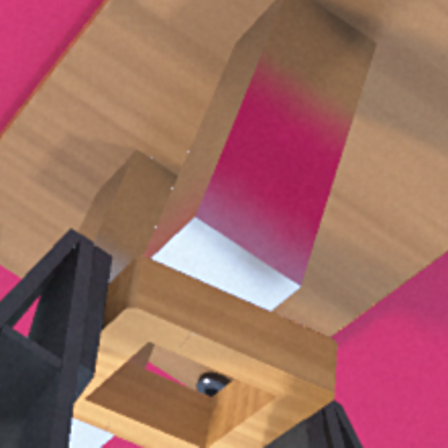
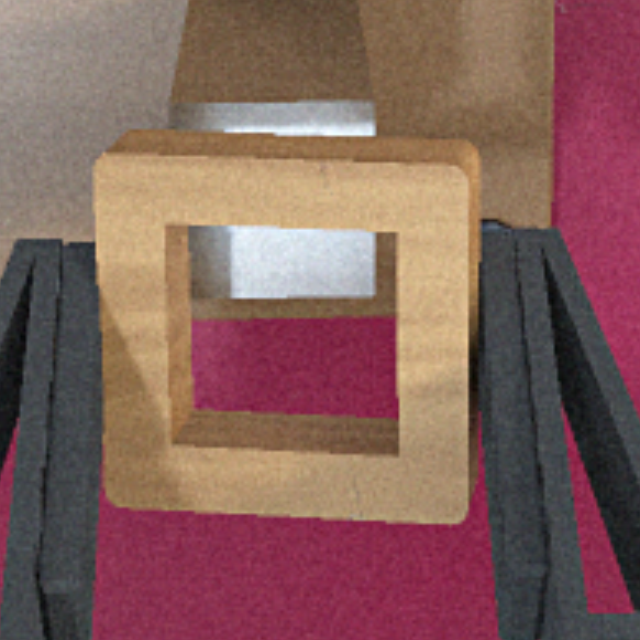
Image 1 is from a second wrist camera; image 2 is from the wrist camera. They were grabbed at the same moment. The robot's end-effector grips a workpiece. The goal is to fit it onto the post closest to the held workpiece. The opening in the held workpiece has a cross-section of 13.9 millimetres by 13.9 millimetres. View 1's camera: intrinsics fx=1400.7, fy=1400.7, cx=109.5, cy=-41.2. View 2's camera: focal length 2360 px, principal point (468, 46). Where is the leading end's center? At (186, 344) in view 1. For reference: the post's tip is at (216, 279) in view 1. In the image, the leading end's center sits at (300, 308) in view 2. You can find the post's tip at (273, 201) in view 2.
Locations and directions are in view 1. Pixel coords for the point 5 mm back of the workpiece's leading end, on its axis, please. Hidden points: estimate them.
(179, 390)
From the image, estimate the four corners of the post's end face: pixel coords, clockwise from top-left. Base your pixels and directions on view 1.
(136, 273), (195, 216), (300, 286), (235, 338)
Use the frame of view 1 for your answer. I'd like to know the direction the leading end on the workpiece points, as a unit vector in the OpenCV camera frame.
[0.17, -0.68, 0.71]
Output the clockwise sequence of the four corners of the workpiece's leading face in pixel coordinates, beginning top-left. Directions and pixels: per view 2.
(118, 127), (480, 138), (479, 486), (130, 468)
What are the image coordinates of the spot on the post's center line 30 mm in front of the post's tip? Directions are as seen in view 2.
(271, 359)
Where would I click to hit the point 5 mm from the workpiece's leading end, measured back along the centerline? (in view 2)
(284, 335)
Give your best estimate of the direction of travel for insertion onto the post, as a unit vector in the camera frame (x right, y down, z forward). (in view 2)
[-0.08, -0.22, 0.97]
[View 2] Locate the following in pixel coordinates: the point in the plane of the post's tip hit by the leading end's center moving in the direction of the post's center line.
(299, 250)
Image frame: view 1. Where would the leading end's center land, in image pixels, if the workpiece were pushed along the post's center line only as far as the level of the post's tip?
(219, 257)
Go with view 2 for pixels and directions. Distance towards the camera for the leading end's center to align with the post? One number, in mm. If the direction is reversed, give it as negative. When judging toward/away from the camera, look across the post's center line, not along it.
+3.4
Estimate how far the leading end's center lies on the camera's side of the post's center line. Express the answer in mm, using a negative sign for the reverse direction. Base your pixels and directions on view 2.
-3.4
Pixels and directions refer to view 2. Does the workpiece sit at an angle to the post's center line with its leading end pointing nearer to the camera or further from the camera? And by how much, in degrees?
0°
